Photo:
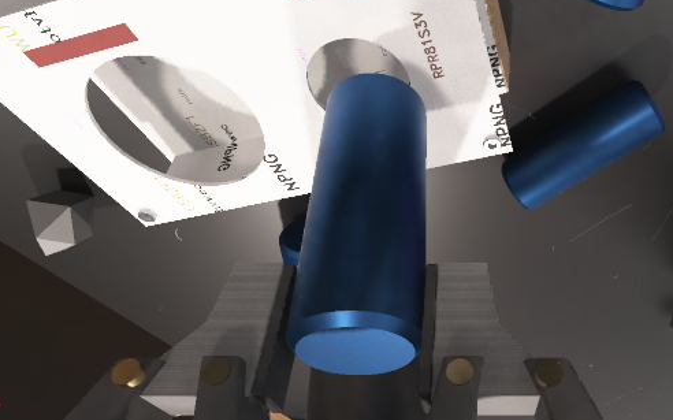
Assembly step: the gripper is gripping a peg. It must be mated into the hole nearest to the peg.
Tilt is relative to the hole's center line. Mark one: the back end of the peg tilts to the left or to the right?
right
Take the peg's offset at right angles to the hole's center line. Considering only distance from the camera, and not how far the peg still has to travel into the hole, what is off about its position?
It is too close to the camera
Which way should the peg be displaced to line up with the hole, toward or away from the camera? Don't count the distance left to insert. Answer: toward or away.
away
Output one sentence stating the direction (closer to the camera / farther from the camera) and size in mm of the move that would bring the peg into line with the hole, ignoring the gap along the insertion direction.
Move it 2.5 mm farther from the camera.
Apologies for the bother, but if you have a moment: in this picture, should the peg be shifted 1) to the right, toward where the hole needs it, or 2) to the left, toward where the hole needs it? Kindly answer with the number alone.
2
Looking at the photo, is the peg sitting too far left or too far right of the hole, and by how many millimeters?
Too far right, 5.8 mm
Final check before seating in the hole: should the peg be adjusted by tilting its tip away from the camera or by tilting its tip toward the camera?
It should be adjusted by tilting its tip 2° away from the camera.
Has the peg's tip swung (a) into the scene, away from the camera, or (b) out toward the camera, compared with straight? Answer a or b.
b
